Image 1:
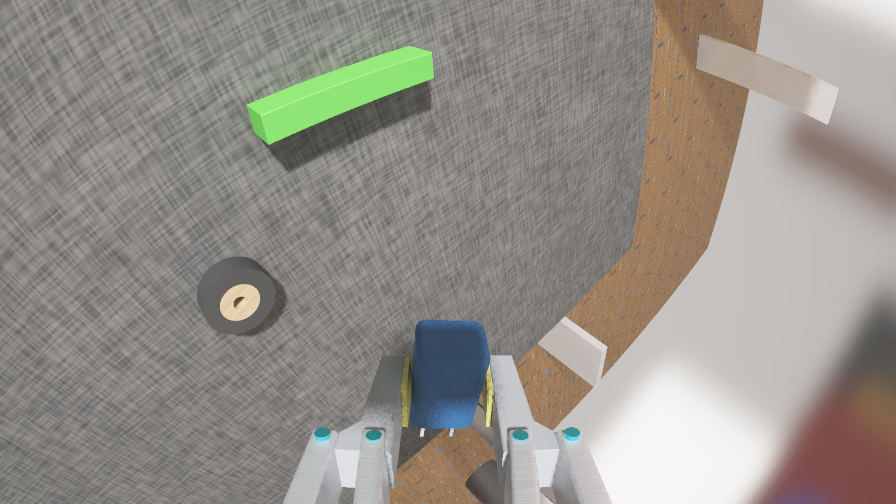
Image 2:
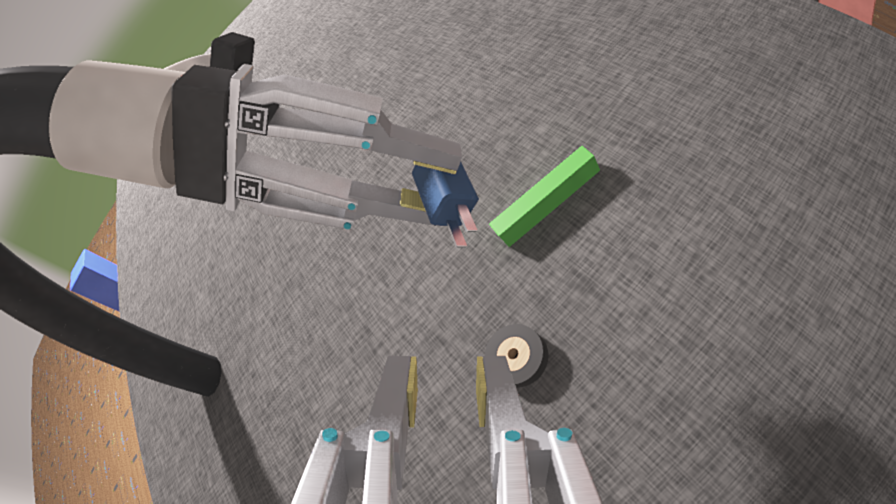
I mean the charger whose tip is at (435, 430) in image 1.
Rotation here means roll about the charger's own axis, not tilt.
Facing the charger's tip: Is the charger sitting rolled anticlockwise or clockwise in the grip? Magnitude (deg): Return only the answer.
clockwise, 4°
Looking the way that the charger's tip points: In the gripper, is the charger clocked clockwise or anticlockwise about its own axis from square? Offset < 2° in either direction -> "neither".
anticlockwise
